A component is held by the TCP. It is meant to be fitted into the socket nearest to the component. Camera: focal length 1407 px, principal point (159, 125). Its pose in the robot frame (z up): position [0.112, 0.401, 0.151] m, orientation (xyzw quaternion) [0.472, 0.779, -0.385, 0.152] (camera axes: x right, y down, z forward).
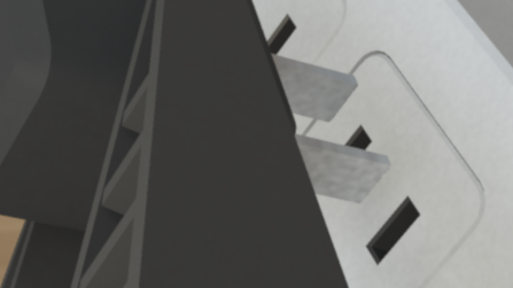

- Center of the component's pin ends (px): (359, 139)
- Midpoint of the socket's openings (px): (368, 193)
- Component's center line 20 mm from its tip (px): (206, 101)
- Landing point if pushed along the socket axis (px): (391, 149)
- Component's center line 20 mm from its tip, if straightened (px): (223, 92)

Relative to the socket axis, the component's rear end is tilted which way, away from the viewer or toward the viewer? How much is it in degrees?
8 deg away

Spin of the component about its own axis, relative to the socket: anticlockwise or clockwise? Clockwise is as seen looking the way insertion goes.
Clockwise

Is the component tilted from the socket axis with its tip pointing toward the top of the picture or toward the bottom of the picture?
Up

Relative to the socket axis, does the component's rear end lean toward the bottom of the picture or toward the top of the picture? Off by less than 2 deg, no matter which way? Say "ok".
Down

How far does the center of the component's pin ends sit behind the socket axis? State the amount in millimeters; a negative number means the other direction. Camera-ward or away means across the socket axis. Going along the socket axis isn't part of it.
-1.2

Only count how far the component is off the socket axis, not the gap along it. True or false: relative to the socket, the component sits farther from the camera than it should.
False

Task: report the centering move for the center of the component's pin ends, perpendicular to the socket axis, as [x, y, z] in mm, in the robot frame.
[5.3, -1.0, -1.6]

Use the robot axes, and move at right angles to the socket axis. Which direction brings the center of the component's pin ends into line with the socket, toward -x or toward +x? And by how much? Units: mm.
5.3 mm +x

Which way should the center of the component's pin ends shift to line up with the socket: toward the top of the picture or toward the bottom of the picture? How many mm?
5.5 mm down

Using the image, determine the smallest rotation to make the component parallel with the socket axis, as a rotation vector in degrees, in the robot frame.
[-7, -4, 1]
